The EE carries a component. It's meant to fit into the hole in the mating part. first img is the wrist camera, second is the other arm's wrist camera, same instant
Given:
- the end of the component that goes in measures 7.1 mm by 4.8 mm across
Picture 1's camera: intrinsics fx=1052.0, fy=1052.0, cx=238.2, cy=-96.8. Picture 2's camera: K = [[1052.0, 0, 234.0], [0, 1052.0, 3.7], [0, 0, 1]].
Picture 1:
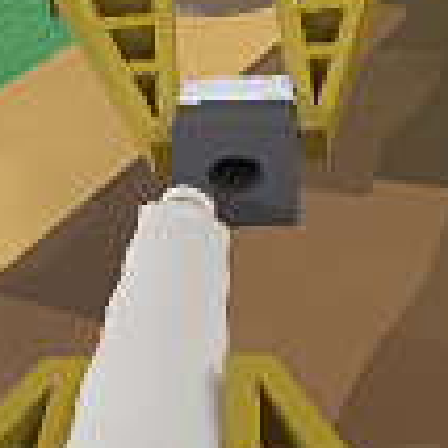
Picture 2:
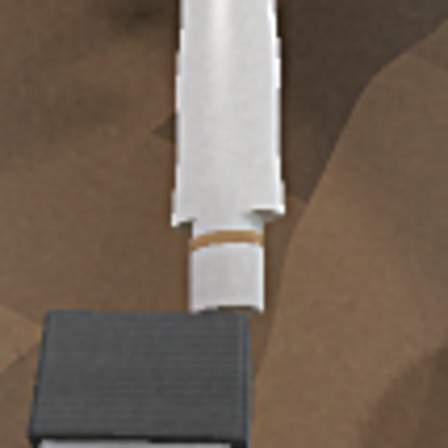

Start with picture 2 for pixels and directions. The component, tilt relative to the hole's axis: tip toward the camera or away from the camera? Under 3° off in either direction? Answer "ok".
Away
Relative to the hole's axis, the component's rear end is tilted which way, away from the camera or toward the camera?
Toward
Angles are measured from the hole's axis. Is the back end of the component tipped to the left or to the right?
left
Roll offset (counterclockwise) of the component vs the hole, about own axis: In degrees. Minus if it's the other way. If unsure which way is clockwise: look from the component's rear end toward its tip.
-20
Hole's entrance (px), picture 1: (235, 174)
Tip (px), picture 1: (188, 205)
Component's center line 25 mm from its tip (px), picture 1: (177, 267)
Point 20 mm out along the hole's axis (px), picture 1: (230, 236)
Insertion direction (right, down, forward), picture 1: [0.02, -0.10, 0.99]
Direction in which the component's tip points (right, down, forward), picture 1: [0.00, 0.02, 1.00]
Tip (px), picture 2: (226, 313)
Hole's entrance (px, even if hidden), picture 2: (154, 346)
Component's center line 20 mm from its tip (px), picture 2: (227, 117)
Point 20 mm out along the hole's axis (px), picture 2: (170, 150)
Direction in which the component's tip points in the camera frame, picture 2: [0.00, 0.84, -0.54]
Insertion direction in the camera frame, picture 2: [-0.03, 0.77, -0.64]
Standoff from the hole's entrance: 4 mm
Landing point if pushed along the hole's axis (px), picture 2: (225, 357)
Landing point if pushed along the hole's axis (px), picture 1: (190, 193)
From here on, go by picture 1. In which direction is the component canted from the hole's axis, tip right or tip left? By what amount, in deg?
1° left
